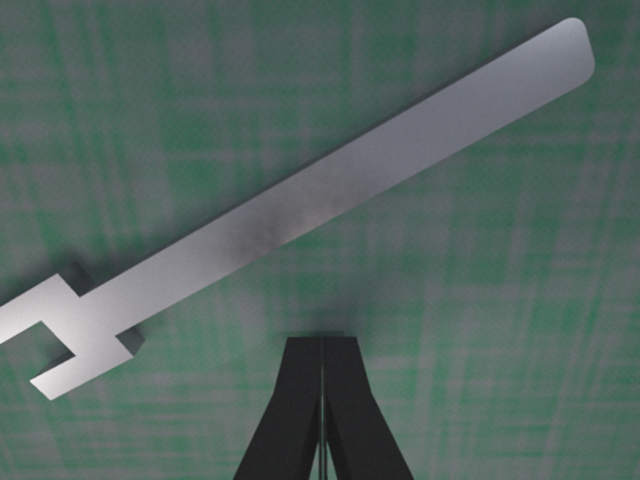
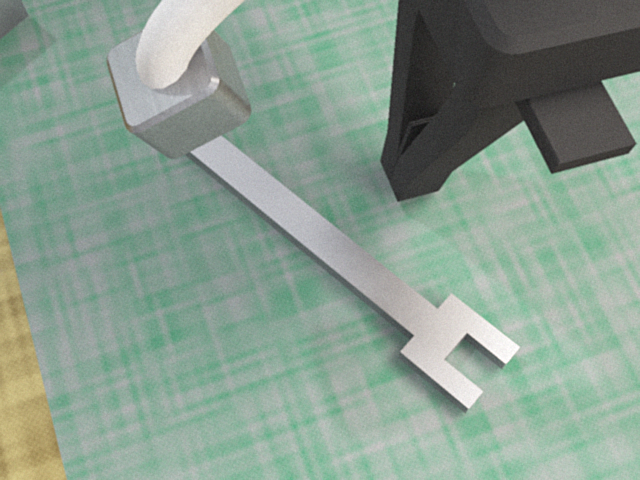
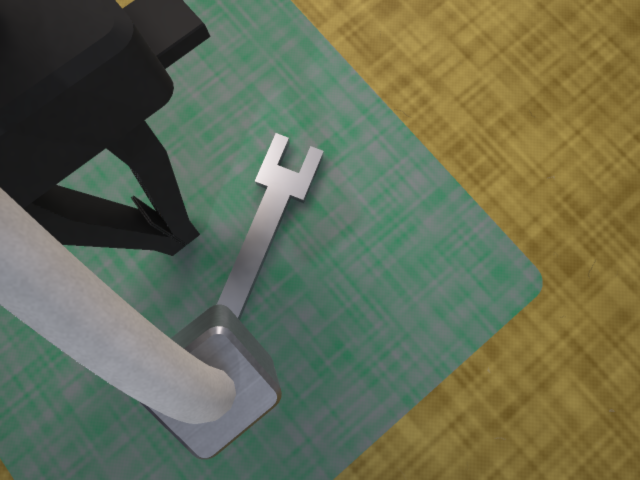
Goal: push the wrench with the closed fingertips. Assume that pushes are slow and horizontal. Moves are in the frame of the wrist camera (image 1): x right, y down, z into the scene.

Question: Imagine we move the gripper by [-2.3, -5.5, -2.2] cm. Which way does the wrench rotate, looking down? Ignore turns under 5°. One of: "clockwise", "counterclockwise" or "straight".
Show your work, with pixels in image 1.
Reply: The push goes from [322, 359] to [223, 150].
In image 1, it goes mostly up.
The center of mass is at [232, 238].
The push's line passes right of the center of mass.
Pushing up, right of the center of mass, turns it counterclockwise.
Answer: counterclockwise
